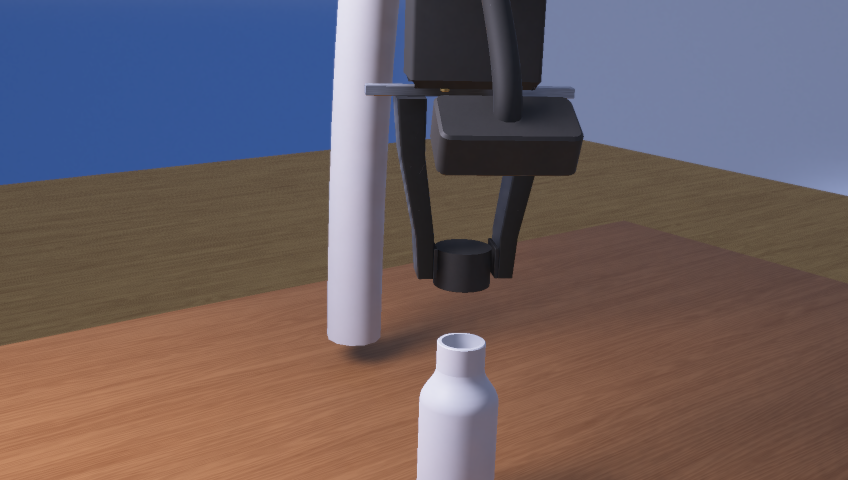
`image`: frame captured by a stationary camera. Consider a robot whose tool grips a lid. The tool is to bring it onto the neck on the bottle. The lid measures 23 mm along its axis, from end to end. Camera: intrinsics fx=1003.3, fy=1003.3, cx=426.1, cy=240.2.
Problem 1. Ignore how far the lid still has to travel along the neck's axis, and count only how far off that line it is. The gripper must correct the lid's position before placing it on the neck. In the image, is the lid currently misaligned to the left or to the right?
To the left
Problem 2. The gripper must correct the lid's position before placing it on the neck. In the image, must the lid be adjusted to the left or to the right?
To the right
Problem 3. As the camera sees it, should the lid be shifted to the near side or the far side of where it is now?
the near side
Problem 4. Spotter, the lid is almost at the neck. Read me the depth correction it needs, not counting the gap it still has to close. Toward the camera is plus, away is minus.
+7.7 mm
